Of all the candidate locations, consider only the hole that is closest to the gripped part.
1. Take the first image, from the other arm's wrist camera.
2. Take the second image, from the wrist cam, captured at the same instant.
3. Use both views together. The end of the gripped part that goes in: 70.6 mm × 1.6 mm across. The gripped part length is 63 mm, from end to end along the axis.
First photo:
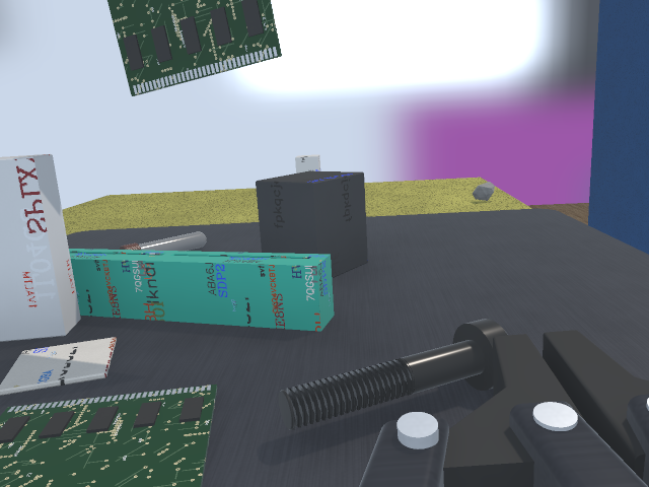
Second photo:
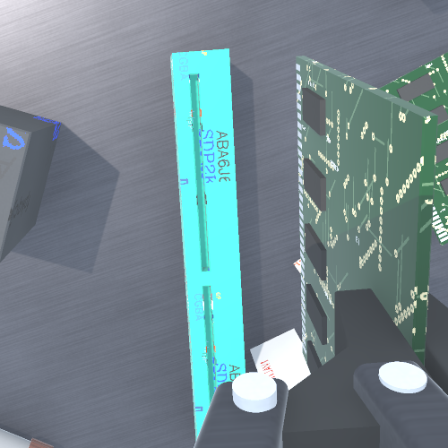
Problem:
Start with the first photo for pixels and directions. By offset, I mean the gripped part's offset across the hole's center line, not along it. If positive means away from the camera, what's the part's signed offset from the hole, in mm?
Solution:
-15.9 mm

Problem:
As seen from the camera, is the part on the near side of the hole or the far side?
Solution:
near

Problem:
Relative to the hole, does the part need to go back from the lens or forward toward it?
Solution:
Back from the lens, 15.9 mm.

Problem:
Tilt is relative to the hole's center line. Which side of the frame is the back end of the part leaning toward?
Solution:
Left

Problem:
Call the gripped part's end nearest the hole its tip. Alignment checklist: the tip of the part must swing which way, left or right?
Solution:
left

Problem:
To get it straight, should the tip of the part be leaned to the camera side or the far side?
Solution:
Lean it 5° to the far side.

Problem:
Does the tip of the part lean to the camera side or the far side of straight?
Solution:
It leans to the camera side, by 5°.

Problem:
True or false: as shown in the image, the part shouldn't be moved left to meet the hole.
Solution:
True
